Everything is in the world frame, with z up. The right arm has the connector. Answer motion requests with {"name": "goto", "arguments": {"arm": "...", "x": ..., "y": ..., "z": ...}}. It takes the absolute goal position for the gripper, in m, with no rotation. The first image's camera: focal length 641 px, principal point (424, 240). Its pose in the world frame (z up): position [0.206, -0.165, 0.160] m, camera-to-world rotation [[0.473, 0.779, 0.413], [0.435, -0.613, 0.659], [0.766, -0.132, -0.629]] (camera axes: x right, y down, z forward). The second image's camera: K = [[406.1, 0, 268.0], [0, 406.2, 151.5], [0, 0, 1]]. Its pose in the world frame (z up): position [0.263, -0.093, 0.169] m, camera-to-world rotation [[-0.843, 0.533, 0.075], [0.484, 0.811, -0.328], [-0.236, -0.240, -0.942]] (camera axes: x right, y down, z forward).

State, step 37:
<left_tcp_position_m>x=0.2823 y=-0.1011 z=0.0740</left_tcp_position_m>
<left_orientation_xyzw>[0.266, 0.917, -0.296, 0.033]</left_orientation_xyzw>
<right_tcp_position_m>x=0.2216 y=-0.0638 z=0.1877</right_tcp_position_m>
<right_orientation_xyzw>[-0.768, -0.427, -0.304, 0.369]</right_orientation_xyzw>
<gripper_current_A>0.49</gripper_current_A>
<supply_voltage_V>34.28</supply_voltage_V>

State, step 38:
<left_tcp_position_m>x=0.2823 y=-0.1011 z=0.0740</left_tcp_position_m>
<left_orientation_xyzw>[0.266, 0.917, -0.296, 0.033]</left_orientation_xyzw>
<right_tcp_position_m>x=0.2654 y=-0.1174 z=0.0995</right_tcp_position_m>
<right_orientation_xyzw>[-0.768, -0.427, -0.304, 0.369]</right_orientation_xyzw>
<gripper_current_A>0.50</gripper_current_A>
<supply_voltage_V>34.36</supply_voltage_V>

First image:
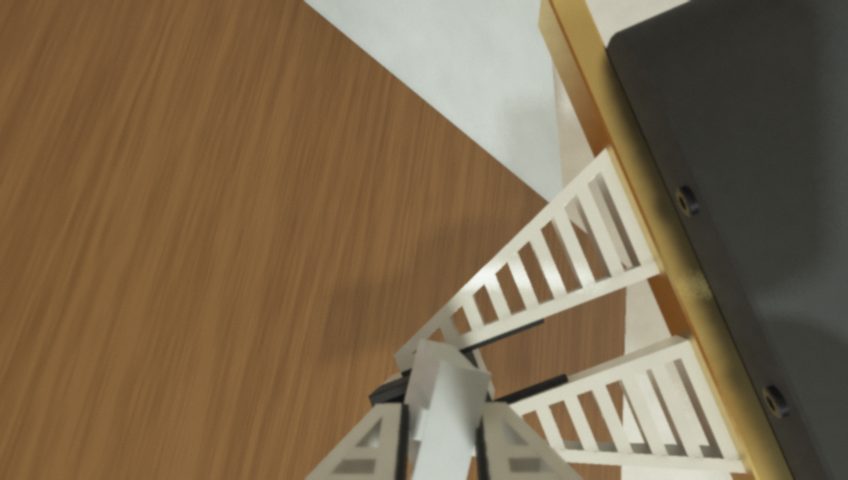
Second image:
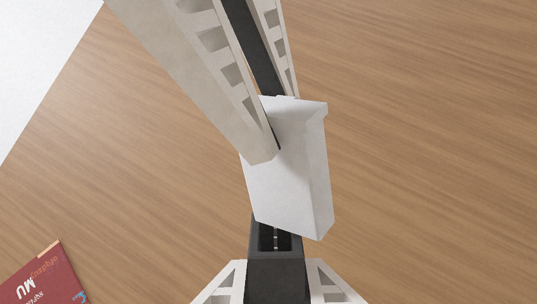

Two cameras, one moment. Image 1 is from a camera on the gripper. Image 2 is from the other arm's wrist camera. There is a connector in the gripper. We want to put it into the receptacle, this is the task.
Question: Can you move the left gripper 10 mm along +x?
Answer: {"name": "goto", "arguments": {"arm": "left", "x": 0.2923, "y": -0.1011, "z": 0.0740}}
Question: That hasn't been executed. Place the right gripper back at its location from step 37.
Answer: {"name": "goto", "arguments": {"arm": "right", "x": 0.2216, "y": -0.0638, "z": 0.1877}}
